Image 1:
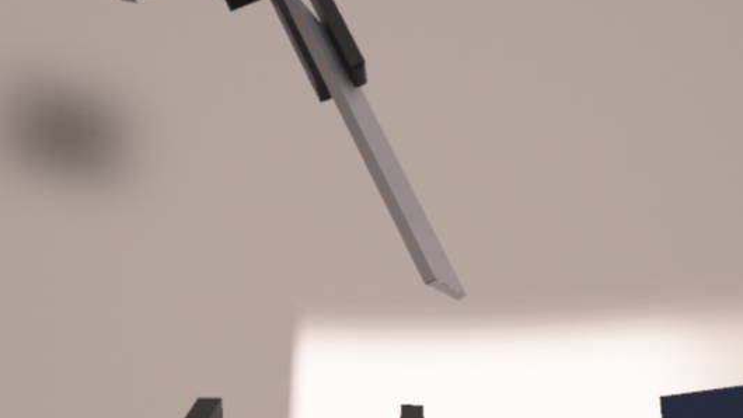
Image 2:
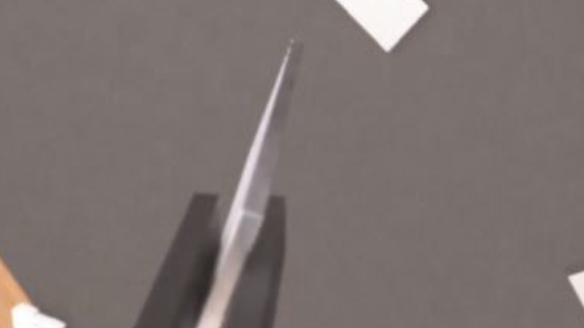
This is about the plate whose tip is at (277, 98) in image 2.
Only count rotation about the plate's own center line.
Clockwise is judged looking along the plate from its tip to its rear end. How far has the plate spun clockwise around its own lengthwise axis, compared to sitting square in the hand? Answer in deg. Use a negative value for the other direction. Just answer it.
-20
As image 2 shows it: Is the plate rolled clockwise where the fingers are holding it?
Yes
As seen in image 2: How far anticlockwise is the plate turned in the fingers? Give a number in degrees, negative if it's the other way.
-20
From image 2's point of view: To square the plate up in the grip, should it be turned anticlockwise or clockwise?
Anticlockwise
